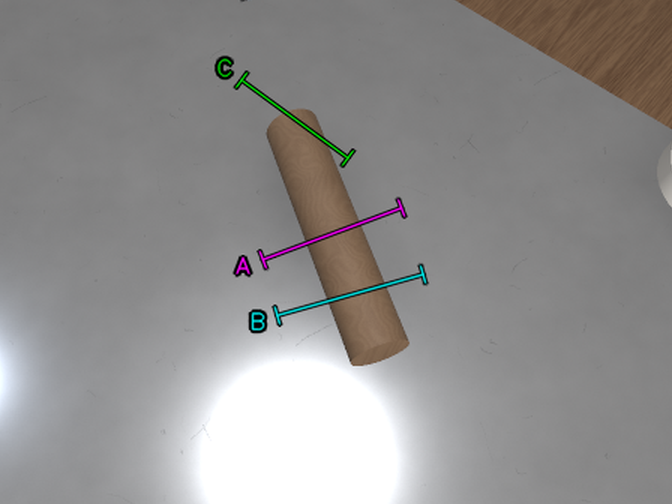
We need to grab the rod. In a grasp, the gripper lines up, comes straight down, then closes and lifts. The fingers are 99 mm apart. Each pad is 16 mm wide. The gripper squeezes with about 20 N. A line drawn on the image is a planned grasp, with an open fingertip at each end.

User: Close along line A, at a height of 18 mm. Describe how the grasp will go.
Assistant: It's held firmly, and lifts cleanly.
